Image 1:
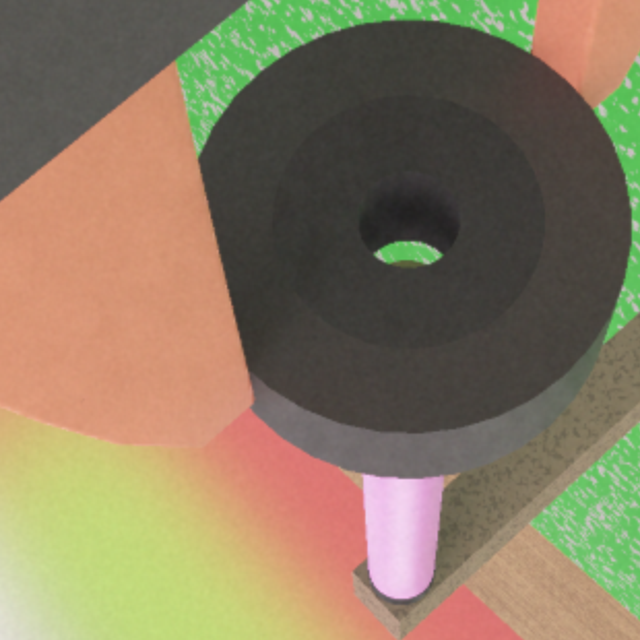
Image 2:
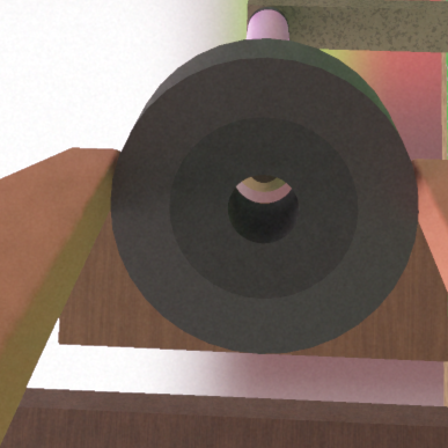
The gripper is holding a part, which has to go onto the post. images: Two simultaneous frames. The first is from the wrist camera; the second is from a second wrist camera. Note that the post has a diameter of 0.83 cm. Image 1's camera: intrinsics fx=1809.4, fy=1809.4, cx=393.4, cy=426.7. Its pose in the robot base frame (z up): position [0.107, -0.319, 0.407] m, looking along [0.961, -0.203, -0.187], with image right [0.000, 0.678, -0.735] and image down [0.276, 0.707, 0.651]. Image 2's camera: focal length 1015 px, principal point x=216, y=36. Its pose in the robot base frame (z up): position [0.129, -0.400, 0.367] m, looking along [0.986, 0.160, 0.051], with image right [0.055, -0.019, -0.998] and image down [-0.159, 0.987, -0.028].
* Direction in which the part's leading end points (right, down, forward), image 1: [0.00, 0.28, 0.96]

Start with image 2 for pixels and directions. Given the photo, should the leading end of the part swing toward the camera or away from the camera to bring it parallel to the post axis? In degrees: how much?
0°
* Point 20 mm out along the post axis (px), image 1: x=408, y=209
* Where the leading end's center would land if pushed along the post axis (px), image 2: x=264, y=167
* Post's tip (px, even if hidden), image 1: x=406, y=294
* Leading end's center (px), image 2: x=264, y=172
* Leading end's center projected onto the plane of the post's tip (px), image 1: x=407, y=294
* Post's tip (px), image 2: x=263, y=167
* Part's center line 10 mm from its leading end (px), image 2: x=263, y=195
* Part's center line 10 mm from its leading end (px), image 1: x=408, y=243

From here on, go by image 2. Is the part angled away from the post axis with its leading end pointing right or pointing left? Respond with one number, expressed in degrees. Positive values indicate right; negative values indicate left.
0
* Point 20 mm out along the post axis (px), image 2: x=262, y=215
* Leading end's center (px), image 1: x=407, y=284
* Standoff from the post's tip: 2.5 mm

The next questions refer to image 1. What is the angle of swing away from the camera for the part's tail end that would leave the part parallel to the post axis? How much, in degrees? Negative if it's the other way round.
0
